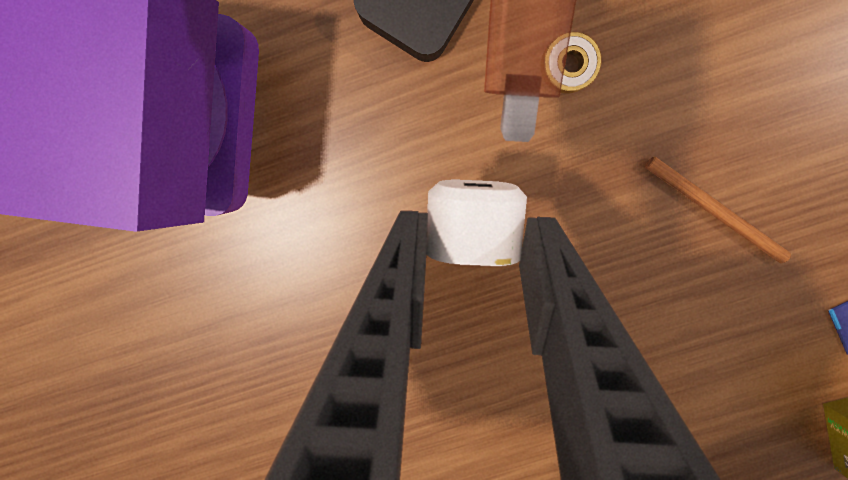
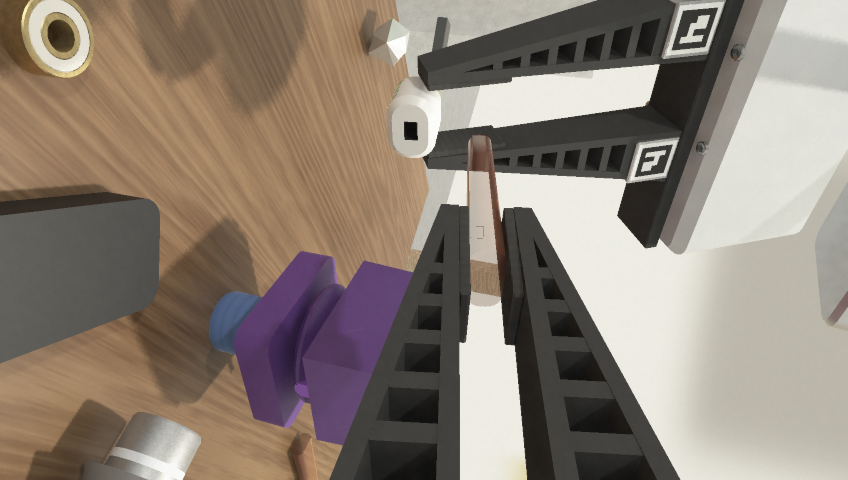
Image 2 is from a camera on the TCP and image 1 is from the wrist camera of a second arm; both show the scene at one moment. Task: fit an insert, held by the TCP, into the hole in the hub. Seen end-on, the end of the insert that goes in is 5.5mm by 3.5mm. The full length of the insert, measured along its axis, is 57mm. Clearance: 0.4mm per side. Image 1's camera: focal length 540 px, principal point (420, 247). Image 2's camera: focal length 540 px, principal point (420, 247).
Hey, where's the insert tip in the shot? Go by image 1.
(515, 140)
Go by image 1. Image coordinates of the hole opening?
(477, 185)
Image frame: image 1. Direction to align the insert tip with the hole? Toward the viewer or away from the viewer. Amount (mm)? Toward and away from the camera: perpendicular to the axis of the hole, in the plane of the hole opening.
20.6 mm away
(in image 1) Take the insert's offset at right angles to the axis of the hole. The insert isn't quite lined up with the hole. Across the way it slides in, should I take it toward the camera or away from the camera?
away
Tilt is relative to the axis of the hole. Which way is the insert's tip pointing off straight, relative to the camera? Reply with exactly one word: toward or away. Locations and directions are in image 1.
away
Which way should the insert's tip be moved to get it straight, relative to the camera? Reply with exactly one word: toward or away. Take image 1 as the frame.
toward
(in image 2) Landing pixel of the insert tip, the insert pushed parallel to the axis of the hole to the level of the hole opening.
(480, 122)
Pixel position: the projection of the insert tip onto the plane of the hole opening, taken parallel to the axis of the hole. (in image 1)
(509, 206)
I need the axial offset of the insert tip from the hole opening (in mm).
12.0
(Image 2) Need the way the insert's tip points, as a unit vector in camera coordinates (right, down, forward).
[0.06, -0.63, 0.77]
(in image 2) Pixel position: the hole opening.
(410, 131)
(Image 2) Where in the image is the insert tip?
(478, 142)
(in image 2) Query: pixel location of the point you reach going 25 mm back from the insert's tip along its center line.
(480, 190)
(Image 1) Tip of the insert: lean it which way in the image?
Right
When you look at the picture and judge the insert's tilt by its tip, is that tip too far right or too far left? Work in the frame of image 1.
The tip is too far left.
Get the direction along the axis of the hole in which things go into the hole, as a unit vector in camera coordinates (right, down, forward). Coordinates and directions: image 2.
[0.14, -0.64, 0.75]
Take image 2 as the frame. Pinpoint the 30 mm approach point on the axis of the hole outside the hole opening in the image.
(393, 184)
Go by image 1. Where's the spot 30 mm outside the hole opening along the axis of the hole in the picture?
(488, 39)
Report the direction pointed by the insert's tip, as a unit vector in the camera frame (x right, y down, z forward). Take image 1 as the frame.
[-0.06, 0.93, 0.37]
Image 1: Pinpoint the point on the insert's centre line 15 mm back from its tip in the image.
(526, 49)
